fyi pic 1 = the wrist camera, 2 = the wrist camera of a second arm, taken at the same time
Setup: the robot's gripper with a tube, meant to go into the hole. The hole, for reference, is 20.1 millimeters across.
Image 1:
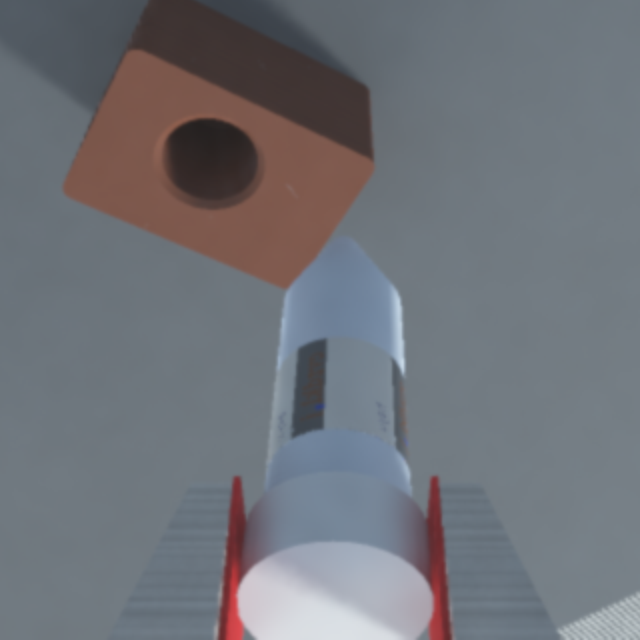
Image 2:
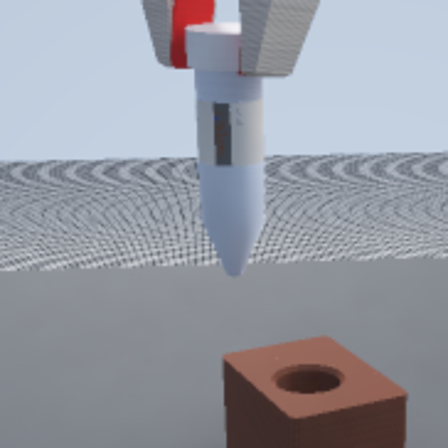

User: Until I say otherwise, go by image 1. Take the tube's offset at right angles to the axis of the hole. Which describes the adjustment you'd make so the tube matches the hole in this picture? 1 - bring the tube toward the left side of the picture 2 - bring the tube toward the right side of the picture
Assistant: 1
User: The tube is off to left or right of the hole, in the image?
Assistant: Right
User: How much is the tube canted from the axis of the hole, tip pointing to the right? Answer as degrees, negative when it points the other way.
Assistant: 1
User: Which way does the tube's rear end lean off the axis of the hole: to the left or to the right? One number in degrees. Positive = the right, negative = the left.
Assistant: -1
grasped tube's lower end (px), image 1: (343, 247)
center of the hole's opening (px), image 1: (209, 163)
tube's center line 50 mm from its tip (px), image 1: (338, 459)
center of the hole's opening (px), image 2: (308, 378)
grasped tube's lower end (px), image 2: (234, 274)
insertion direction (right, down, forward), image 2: [0.00, 0.90, 0.43]
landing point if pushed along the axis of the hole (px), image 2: (238, 359)
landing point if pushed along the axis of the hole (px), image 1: (342, 164)
